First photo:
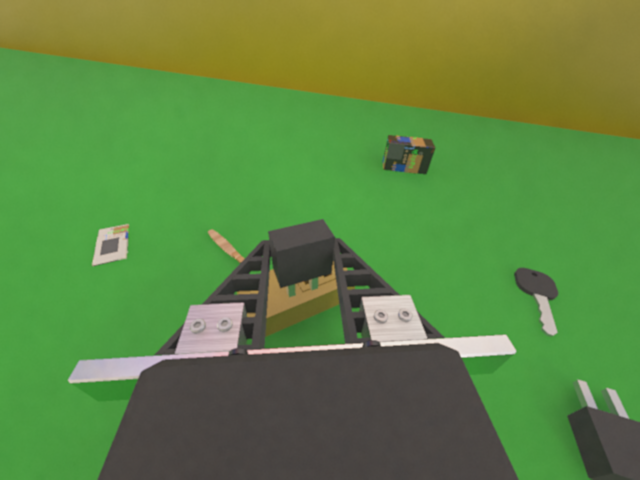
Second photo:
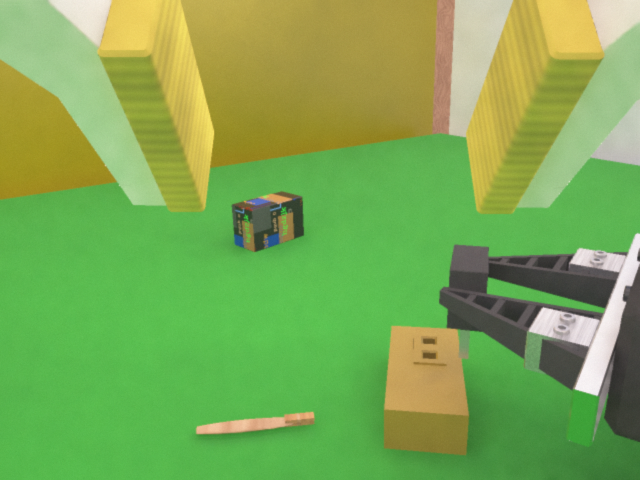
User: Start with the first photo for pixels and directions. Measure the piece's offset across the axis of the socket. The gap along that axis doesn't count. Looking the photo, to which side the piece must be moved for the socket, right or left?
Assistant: Right
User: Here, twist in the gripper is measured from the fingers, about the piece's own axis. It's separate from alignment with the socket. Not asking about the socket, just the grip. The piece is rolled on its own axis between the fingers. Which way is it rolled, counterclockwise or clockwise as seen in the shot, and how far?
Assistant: Counterclockwise, 18°
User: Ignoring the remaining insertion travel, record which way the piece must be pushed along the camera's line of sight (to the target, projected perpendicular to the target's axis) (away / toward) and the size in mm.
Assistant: Away, 18.8 mm
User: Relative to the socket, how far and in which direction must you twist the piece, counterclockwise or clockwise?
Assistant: Twist it 7° counterclockwise.
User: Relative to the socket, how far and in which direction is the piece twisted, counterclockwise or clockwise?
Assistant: It's twisted 7° clockwise.
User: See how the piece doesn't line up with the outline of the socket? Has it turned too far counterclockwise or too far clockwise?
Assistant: clockwise
